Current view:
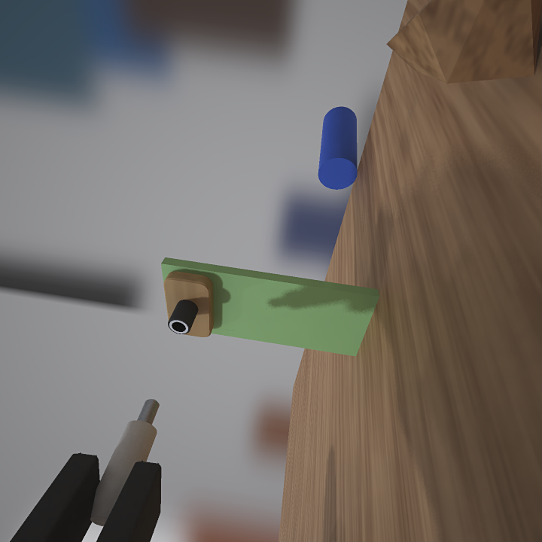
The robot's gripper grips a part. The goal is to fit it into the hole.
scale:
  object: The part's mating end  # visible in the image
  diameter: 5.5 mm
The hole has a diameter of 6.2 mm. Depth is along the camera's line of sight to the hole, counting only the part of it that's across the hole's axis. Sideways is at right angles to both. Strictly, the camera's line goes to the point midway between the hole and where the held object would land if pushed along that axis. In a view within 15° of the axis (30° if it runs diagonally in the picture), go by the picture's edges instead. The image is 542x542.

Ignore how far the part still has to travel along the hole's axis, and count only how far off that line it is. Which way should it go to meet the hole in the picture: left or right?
Left
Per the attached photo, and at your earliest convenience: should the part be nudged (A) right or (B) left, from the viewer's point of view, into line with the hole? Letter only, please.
B
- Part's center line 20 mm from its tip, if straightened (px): (128,457)
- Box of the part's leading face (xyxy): [147, 398, 158, 405]
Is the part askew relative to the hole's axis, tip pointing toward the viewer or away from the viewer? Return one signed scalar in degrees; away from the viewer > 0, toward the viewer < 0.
5
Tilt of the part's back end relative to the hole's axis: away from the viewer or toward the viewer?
Toward
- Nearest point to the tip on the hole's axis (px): (150,388)
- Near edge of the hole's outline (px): (180,322)
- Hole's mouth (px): (178,326)
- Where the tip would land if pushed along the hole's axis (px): (179,340)
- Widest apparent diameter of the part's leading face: 10 px
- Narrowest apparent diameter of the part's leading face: 6 px
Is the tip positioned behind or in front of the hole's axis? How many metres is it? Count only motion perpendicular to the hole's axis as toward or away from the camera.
Behind, 0.0086 m
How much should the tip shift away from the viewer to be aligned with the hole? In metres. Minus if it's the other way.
-0.0086
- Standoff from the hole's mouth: 0.0302 m
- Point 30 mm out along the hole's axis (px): (150,387)
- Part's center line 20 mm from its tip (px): (130,455)
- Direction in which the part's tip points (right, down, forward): [0.07, -0.55, 0.83]
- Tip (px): (153,402)
